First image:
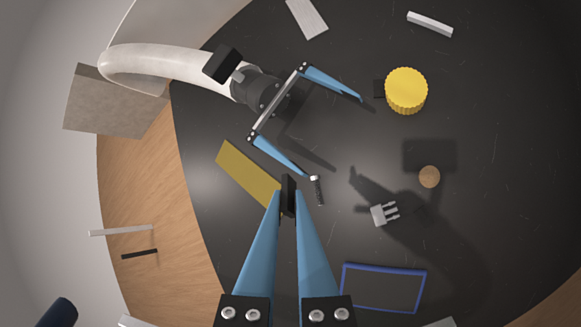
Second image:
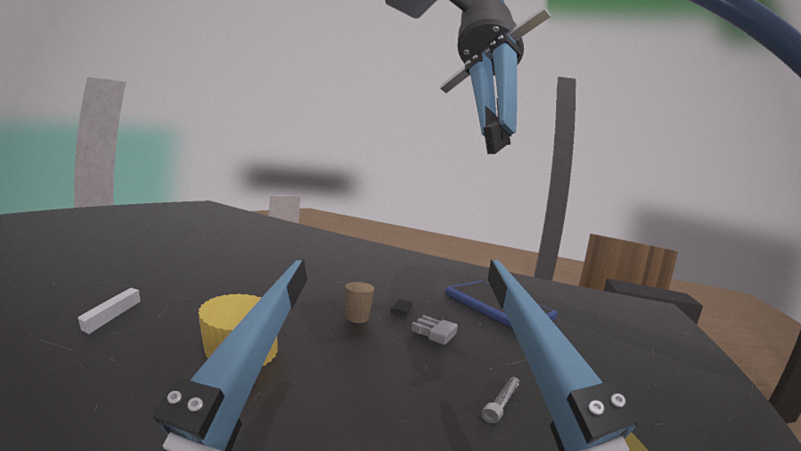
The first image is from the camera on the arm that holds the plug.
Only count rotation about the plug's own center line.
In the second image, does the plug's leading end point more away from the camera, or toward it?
toward
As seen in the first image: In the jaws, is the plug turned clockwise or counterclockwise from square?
counterclockwise
